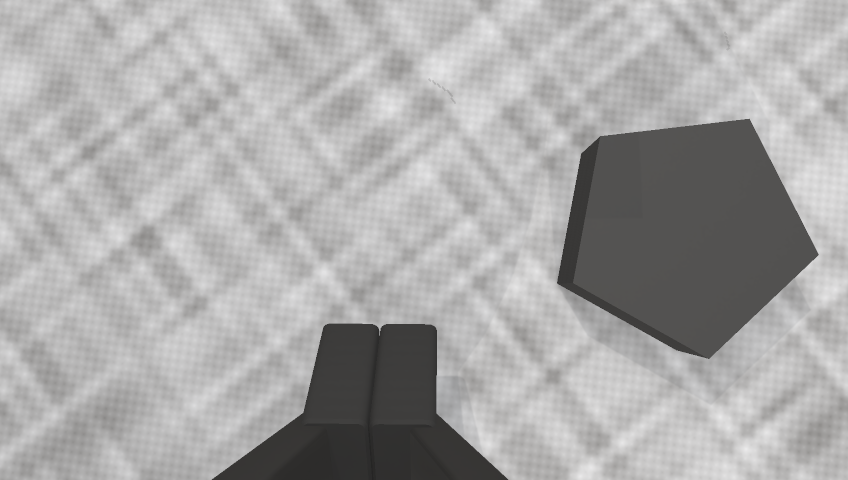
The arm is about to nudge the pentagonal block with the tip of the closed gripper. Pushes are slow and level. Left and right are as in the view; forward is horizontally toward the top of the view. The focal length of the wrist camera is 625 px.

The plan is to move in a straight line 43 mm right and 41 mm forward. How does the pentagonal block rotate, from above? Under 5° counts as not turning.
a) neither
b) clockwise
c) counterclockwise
b

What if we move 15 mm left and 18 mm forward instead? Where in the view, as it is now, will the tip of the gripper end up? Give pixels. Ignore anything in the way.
(305, 272)

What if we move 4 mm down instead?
(384, 366)

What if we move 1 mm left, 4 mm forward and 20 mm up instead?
(366, 360)

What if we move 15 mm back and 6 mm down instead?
(384, 443)
